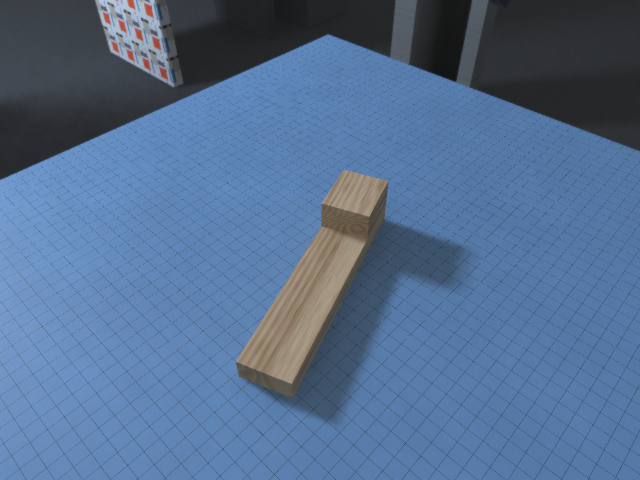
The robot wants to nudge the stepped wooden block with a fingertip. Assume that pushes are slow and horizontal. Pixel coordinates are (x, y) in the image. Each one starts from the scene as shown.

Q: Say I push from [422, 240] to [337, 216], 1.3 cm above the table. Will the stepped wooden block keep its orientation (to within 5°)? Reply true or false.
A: false

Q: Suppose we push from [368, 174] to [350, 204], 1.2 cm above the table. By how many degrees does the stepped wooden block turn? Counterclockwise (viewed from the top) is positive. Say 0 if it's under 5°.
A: 0

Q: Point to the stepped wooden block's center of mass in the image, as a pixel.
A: [330, 258]

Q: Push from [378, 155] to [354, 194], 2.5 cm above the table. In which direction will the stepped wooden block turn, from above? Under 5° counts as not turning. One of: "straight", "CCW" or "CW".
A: straight

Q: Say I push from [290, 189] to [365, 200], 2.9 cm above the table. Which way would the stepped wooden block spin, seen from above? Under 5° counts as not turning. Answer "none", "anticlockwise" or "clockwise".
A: clockwise

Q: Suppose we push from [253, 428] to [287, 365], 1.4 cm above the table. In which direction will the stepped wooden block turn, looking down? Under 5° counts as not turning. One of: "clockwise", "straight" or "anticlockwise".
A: straight

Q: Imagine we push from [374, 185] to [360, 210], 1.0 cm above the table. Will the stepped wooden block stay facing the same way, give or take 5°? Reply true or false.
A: true
